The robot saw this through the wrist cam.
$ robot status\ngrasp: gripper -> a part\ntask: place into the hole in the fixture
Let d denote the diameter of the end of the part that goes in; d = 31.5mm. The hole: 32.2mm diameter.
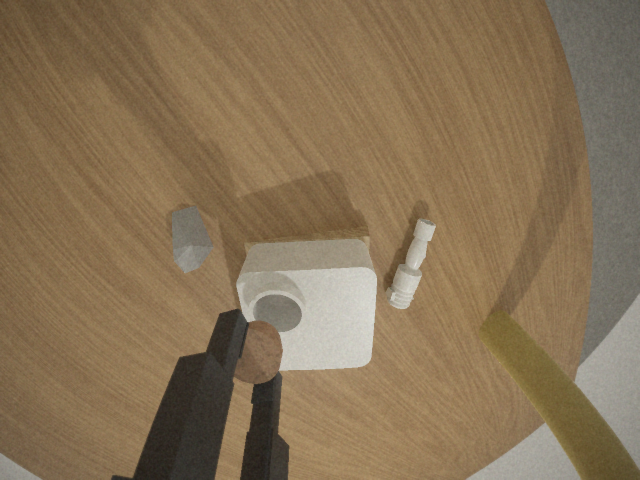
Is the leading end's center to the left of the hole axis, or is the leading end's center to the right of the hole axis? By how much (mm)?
Left, 7.6 mm

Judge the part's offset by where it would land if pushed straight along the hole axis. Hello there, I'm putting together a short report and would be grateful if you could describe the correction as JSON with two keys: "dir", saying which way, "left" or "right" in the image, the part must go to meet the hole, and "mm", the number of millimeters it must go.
{"dir": "right", "mm": 7.6}

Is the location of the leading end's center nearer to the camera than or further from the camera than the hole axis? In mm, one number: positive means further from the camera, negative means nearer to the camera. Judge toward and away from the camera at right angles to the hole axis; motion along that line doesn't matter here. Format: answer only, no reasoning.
+2.8

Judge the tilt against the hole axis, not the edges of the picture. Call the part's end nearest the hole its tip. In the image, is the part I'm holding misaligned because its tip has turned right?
Yes

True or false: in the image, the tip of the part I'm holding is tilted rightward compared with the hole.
True

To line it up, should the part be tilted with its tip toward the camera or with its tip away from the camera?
Tilt it 19° with its tip toward the camera.

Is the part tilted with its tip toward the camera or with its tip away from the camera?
It's tilted 19° with its tip away from the camera.
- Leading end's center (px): (260, 340)
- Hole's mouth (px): (277, 314)
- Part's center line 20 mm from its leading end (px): (251, 354)
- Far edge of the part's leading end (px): (256, 357)
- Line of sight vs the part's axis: 28°
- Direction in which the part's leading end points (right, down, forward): [0.09, -0.07, 0.99]
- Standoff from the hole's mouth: 23.8 mm
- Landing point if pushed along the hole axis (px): (265, 315)
